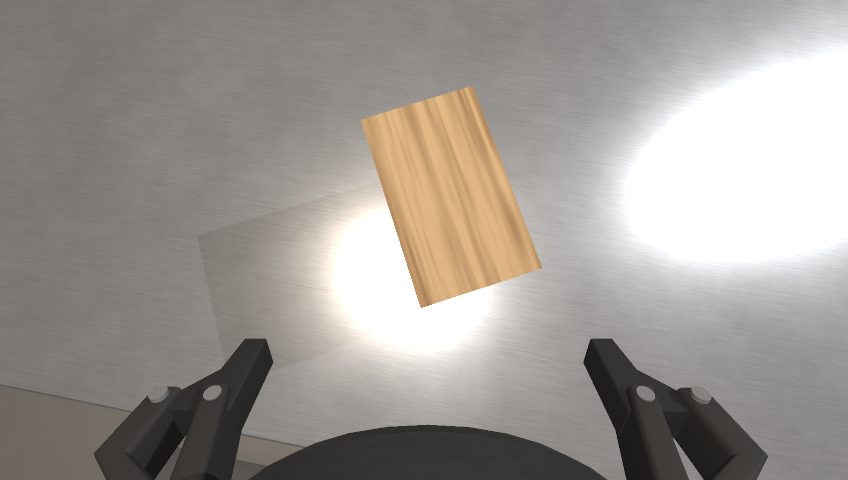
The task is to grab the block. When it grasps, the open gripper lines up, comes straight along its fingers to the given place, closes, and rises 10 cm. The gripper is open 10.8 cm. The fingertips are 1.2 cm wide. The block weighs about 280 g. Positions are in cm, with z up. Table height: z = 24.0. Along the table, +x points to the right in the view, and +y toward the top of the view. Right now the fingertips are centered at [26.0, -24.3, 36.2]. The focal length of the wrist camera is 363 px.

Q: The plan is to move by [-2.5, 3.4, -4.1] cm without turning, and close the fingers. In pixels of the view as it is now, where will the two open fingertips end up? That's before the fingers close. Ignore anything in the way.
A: [259, 264] and [489, 264]

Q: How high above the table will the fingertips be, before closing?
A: 8.0 cm

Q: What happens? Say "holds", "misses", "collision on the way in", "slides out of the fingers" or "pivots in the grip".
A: collision on the way in
